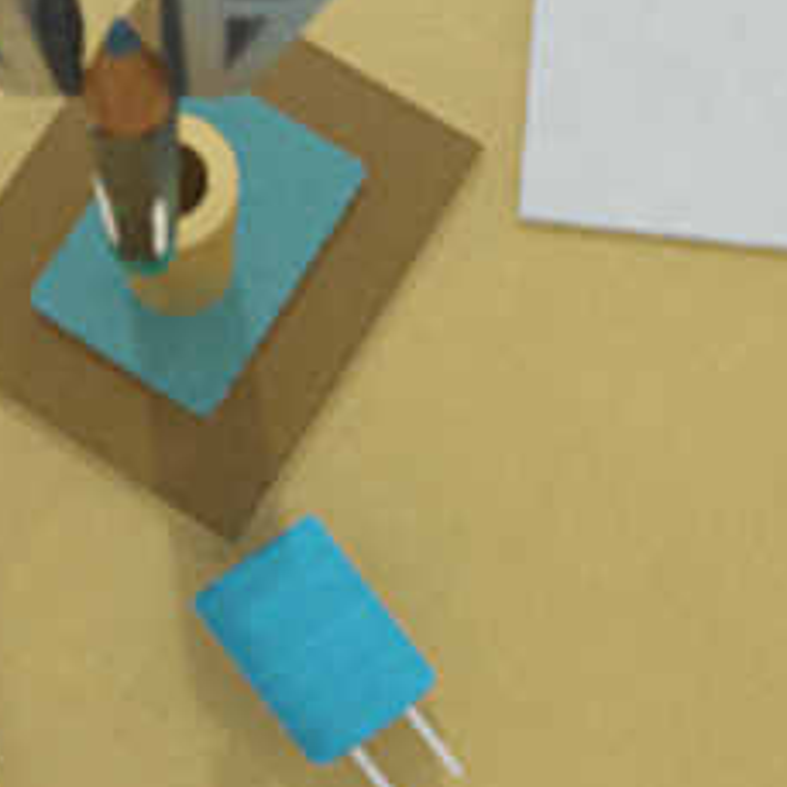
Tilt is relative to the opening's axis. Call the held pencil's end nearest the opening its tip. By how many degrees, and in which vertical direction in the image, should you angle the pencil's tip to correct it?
2° down

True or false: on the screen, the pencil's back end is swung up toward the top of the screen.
False

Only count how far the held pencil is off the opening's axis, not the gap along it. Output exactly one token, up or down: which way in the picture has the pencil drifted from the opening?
down

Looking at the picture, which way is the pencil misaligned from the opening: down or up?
Down

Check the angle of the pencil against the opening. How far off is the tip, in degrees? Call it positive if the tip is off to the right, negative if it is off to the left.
-2°

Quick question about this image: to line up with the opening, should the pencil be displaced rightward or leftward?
It should be displaced rightward.

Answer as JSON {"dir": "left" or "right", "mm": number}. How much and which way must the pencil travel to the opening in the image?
{"dir": "right", "mm": 3.3}

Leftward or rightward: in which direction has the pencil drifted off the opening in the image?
Leftward
